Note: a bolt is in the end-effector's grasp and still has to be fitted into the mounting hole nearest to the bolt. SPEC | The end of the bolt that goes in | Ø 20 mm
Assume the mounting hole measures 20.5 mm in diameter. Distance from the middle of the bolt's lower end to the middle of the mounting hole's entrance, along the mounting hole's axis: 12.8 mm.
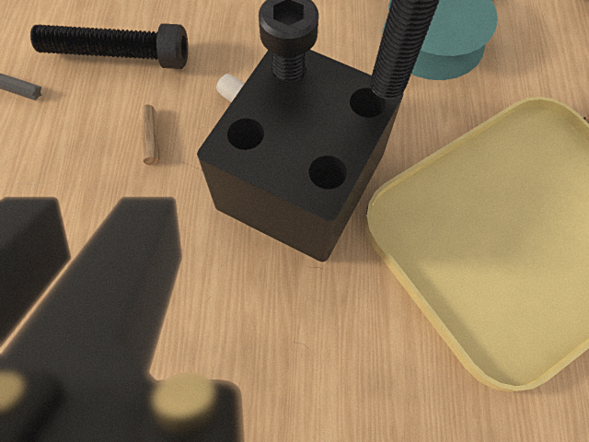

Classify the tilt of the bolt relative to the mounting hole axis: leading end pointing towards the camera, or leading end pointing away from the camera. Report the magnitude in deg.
away, 2°
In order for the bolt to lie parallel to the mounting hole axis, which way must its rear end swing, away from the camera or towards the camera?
away
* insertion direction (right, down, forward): [0.00, 0.38, 0.92]
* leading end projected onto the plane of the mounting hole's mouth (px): (383, 99)
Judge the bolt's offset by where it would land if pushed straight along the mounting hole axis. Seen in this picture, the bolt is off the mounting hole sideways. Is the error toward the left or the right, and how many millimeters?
Toward the right, 8 mm
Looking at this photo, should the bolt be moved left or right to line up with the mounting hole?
It should be moved left.
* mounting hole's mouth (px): (367, 102)
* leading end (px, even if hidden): (387, 85)
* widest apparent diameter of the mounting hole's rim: 36 px
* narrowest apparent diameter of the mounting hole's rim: 29 px
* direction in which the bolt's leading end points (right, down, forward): [-0.02, 0.34, 0.94]
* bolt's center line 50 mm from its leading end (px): (408, 19)
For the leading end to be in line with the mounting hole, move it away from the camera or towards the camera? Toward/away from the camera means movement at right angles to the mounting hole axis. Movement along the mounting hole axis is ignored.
towards
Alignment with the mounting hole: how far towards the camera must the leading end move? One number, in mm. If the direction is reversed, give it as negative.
5
